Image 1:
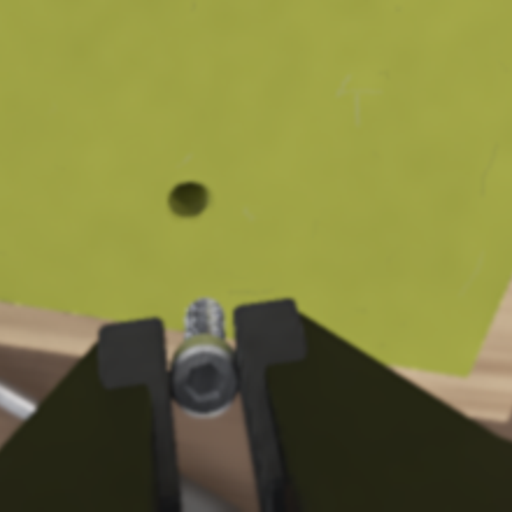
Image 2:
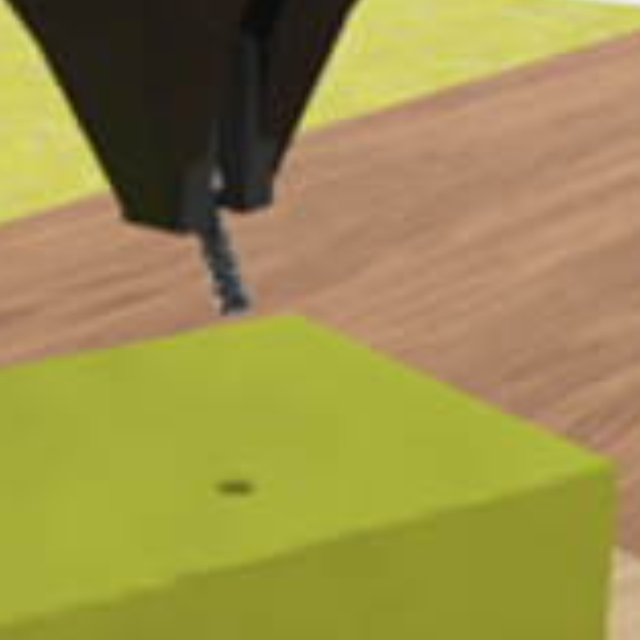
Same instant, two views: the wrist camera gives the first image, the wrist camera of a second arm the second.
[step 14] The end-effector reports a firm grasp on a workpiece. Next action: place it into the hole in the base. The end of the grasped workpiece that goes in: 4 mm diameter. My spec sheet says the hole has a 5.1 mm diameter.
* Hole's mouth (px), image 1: (189, 202)
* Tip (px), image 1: (205, 316)
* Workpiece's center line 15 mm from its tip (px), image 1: (204, 369)
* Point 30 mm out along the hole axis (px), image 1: (214, 374)
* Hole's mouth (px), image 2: (237, 485)
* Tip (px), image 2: (237, 314)
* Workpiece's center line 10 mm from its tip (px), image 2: (211, 233)
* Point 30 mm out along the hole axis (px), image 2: (241, 245)
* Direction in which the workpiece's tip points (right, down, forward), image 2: [0.31, 0.94, 0.15]
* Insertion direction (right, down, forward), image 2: [-0.02, 0.95, 0.32]
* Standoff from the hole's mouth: 21.6 mm
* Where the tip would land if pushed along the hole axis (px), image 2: (235, 485)
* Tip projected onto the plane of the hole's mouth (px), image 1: (188, 200)

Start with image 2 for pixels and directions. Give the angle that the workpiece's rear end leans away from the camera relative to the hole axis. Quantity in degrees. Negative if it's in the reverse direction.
9

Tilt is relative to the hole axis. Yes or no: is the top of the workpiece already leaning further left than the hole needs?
yes

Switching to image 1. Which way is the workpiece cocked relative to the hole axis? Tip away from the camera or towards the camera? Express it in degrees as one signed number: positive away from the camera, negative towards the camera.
21

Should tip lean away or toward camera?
toward
